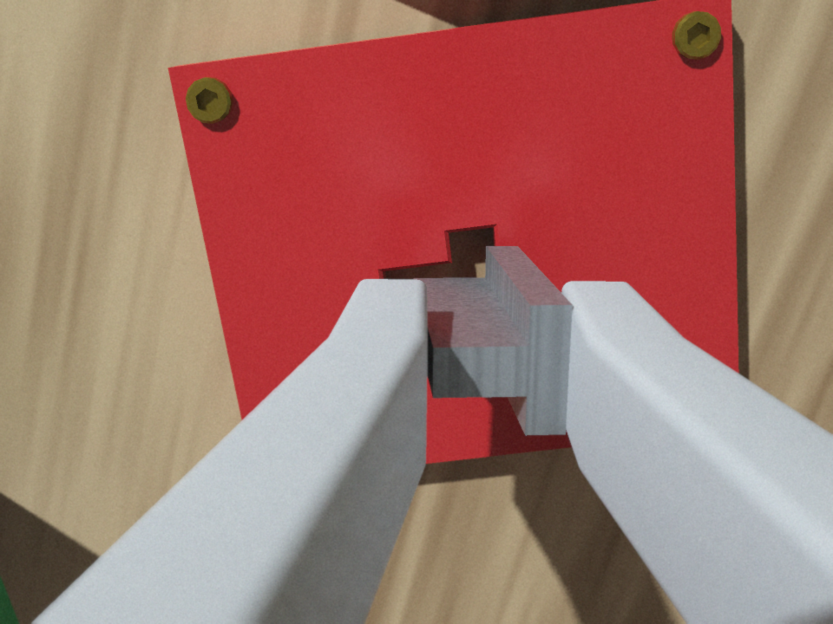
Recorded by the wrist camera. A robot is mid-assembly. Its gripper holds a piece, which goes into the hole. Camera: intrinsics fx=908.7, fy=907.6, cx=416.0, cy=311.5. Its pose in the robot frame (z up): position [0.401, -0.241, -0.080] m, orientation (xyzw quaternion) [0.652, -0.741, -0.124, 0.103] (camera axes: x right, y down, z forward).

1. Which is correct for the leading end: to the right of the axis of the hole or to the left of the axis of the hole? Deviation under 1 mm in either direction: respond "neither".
Right
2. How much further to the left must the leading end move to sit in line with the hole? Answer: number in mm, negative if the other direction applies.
3
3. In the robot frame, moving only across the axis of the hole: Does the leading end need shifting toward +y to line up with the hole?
Yes
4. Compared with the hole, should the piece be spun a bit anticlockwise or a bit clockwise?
anticlockwise
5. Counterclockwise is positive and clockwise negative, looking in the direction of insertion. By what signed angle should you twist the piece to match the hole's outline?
+8°
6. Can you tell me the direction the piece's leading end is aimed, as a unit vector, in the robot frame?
[-0.05, 0.08, -1.00]
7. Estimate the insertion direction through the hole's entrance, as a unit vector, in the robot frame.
[0.00, 0.00, -1.00]
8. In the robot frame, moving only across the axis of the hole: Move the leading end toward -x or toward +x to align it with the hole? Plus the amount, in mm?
0 mm
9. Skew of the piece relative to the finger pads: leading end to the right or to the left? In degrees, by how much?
Left, 4 deg
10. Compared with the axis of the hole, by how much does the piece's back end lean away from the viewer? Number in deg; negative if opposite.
-3
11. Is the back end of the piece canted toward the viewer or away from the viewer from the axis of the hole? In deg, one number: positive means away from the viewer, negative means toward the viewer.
-3
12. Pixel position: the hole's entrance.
(442, 290)
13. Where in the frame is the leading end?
(464, 297)
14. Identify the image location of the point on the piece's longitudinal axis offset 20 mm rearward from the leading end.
(481, 332)
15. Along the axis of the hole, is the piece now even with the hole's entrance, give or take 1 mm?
No
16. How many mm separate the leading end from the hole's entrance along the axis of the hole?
4 mm
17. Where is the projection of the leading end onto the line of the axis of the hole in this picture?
(443, 297)
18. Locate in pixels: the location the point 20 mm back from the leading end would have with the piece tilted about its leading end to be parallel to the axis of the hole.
(470, 340)
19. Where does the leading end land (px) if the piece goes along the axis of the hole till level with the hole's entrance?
(463, 290)
